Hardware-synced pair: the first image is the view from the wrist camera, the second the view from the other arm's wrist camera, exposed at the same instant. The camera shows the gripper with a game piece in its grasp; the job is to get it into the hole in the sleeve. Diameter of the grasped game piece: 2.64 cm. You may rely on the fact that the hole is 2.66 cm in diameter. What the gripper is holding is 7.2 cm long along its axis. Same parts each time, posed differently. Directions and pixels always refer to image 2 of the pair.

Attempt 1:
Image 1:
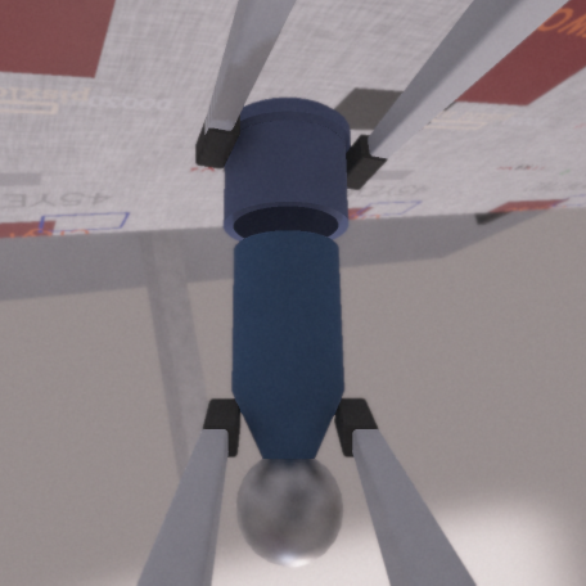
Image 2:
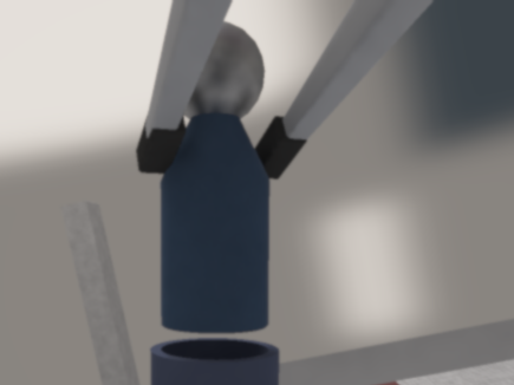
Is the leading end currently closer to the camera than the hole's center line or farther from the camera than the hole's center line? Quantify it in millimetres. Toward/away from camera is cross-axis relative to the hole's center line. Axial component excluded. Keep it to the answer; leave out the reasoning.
0.0 mm

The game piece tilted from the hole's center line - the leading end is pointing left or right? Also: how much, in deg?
0 degrees

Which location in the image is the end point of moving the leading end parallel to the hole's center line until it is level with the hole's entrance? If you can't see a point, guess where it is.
[214, 348]

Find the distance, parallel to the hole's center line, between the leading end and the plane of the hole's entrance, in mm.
5.8 mm

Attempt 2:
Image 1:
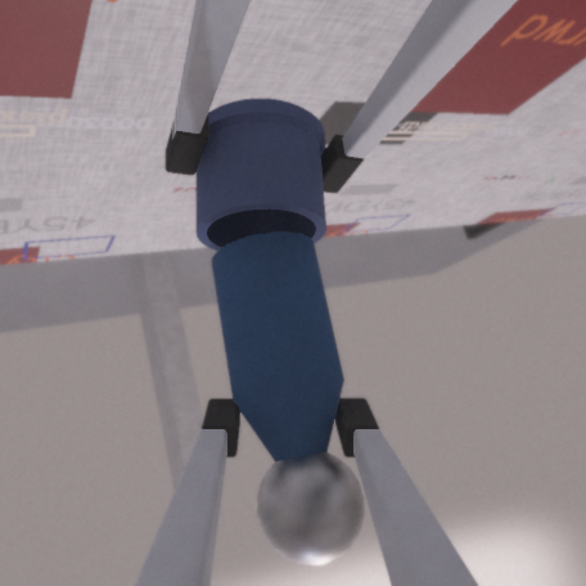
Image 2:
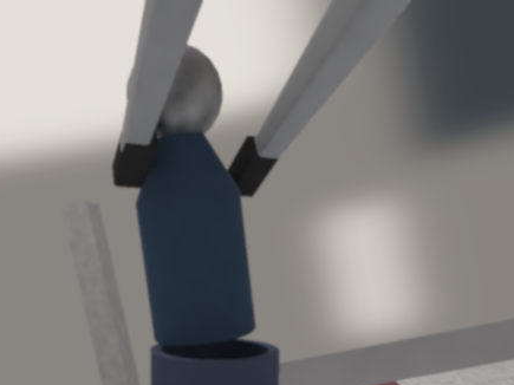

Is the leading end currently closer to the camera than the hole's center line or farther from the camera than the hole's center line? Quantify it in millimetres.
6.0 mm farther

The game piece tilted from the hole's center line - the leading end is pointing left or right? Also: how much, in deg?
7 degrees right

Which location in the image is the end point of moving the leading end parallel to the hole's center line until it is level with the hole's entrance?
[205, 344]

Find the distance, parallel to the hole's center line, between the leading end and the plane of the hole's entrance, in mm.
2.7 mm
